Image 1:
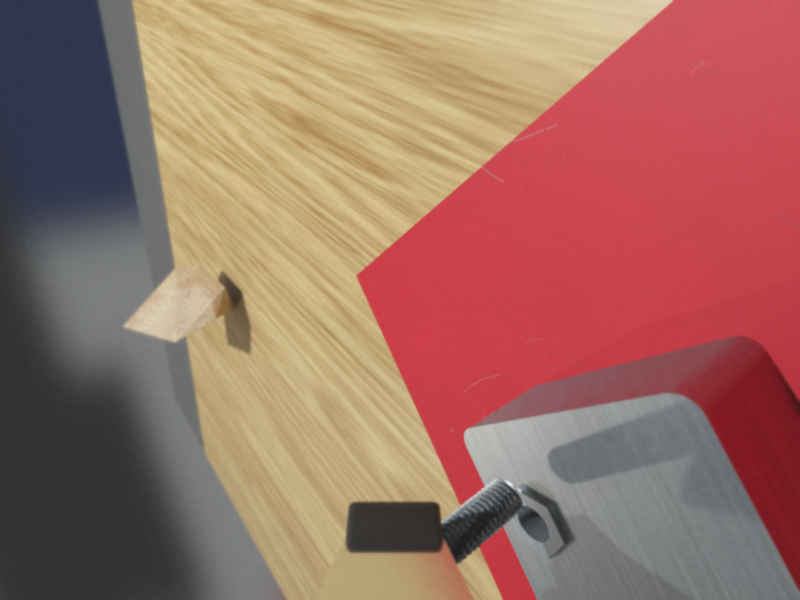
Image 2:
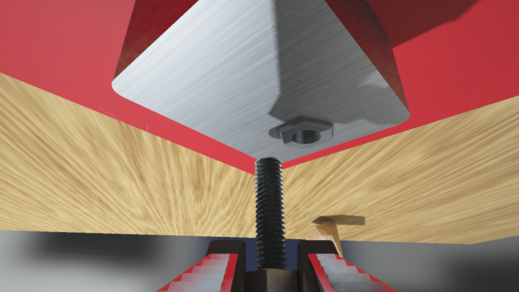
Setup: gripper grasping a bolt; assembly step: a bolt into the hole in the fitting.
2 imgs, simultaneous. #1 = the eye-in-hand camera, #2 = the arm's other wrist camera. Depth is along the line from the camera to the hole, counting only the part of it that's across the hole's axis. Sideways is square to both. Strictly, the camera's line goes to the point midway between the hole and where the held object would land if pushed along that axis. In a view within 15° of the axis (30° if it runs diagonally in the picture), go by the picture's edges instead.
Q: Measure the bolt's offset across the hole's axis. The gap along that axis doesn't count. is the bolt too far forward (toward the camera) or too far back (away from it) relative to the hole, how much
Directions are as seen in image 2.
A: too far back, 2.0 mm
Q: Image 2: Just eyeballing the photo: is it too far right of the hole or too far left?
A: It's too far left.
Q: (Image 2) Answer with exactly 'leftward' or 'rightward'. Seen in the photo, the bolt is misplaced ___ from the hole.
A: leftward
